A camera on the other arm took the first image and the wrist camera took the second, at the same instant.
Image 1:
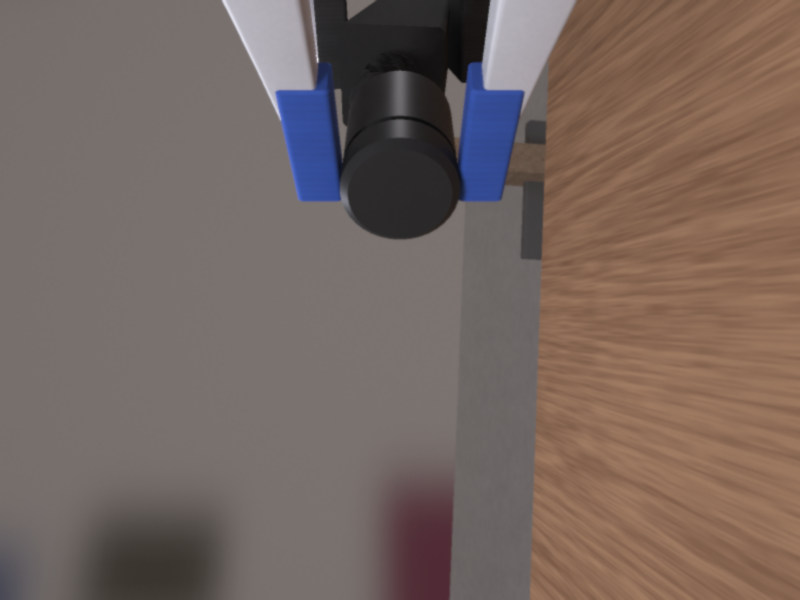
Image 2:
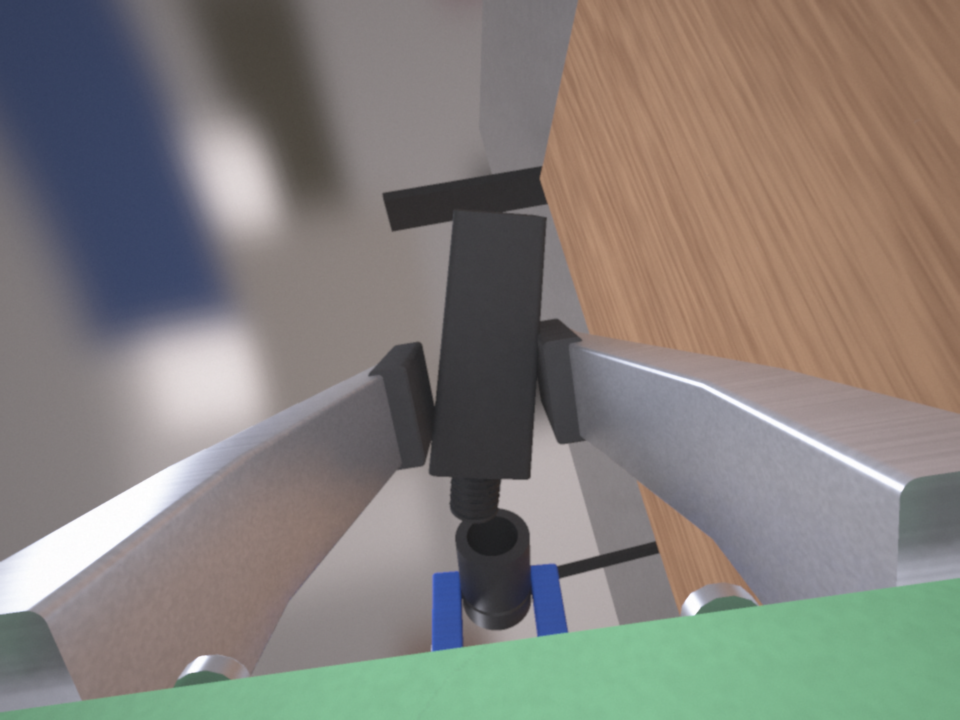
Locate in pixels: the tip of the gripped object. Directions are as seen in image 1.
(379, 104)
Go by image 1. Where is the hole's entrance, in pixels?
(399, 120)
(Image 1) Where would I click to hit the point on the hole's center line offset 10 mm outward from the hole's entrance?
(399, 101)
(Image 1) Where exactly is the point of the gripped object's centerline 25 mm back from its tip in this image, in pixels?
(393, 75)
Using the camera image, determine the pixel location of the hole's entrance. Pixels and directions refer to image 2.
(492, 535)
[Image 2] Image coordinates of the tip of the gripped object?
(473, 508)
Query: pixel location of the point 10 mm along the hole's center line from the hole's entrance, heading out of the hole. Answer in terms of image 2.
(490, 512)
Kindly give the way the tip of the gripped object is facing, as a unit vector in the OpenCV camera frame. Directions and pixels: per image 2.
[-0.07, 0.94, 0.32]
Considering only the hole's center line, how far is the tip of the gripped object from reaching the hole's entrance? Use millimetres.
10.9 mm
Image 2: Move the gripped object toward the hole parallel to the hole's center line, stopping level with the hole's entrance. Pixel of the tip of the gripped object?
(476, 533)
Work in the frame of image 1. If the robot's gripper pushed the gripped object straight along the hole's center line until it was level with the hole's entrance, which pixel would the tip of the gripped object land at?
(378, 125)
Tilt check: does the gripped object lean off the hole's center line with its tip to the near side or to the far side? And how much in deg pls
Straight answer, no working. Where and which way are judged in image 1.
7° to the near side
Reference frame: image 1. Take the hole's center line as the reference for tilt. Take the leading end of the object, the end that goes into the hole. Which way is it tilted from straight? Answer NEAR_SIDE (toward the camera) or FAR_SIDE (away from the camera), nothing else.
NEAR_SIDE
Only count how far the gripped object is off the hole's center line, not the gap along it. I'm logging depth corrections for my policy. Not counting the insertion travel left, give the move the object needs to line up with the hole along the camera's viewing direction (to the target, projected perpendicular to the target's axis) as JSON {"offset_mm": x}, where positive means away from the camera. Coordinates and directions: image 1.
{"offset_mm": -1.3}
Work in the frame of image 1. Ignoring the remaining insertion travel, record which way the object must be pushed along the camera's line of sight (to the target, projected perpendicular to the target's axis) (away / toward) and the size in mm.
Toward, 1.3 mm
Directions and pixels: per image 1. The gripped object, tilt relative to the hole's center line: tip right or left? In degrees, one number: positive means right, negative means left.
-8
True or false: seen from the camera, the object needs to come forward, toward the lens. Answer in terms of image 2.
True
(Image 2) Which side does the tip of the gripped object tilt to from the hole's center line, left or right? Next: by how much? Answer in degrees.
8° left
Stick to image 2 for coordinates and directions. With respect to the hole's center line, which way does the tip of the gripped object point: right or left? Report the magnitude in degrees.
8° left
